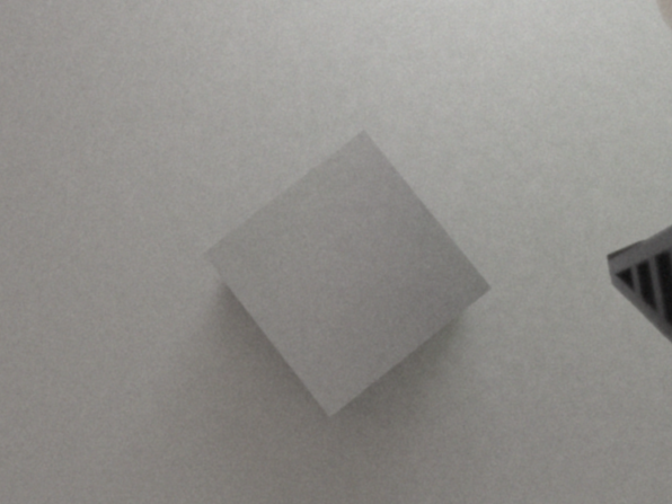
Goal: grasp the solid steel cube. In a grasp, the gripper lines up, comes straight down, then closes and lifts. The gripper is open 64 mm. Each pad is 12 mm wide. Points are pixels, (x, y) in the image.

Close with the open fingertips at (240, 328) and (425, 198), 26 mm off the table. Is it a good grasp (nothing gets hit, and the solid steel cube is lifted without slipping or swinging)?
Yes
